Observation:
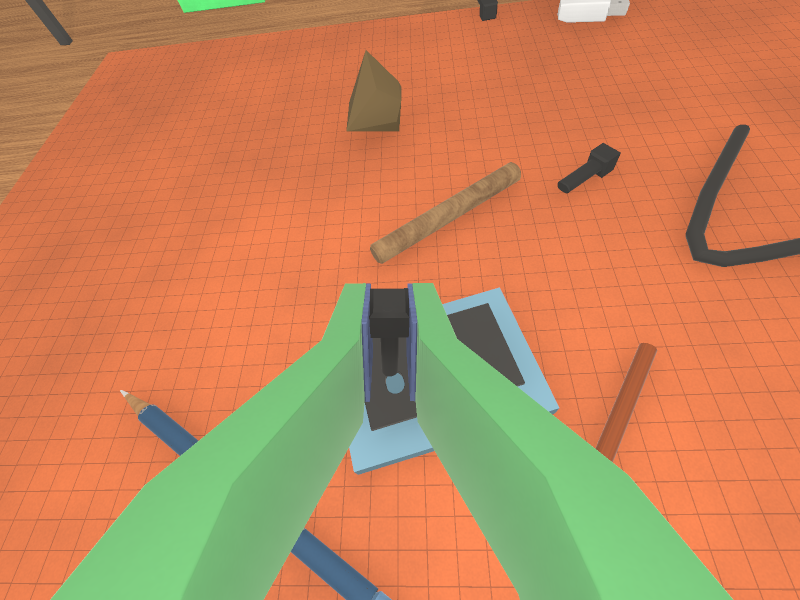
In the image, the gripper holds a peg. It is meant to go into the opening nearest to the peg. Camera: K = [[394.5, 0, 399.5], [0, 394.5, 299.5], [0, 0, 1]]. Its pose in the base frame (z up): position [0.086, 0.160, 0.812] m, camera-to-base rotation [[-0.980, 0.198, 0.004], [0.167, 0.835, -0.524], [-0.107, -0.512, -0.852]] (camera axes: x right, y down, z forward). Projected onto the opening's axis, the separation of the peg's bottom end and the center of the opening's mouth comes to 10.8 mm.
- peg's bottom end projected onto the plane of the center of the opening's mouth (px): (393, 378)
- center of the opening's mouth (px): (394, 381)
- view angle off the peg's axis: 32°
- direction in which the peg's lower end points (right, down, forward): [-0.02, 0.66, 0.75]
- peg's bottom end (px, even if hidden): (389, 367)
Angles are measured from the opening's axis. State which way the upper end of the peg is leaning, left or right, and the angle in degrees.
Right, 10 degrees
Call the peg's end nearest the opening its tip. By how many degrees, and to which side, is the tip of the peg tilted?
10° to the left
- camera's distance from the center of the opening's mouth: 13.6 cm
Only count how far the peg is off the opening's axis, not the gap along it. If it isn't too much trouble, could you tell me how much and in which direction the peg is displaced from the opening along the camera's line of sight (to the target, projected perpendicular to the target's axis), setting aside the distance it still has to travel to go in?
1.0 mm away from the camera
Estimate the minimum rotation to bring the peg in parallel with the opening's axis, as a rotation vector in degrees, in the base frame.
[-9, 9, 0]
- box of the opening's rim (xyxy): [385, 370, 404, 393]
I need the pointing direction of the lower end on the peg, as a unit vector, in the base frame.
[0.15, 0.16, -0.98]
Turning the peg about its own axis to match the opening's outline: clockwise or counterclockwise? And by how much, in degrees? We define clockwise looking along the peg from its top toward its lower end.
counterclockwise, 13°
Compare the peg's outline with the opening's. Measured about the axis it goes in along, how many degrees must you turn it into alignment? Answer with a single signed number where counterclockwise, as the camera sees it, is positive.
+13 degrees
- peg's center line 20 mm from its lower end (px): (389, 328)
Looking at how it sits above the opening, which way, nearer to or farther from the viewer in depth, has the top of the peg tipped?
Away from the viewer
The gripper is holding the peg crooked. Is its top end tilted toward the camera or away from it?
away
